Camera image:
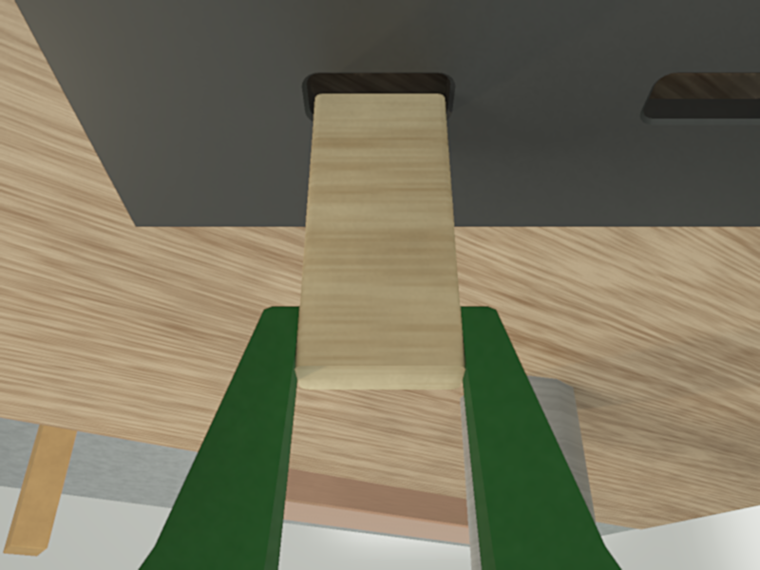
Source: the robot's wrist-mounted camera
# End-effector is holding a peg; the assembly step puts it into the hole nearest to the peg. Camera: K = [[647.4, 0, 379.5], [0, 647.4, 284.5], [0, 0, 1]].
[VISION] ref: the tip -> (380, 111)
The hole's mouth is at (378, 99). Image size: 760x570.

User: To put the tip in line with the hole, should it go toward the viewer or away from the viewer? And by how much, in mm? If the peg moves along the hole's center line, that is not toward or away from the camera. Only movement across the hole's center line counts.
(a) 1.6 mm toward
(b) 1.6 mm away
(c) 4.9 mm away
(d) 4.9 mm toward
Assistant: a
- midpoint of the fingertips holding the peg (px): (380, 313)
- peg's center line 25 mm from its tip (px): (380, 197)
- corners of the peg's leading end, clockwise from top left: (314, 94), (445, 94), (441, 127), (318, 127)
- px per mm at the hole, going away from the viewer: 3.4
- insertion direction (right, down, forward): [0.00, -0.85, 0.53]
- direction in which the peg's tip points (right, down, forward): [0.00, -0.85, 0.52]
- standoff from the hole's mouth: 2.1 mm
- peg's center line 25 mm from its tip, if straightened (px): (380, 197)
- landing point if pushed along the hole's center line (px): (380, 105)
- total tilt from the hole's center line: 0°
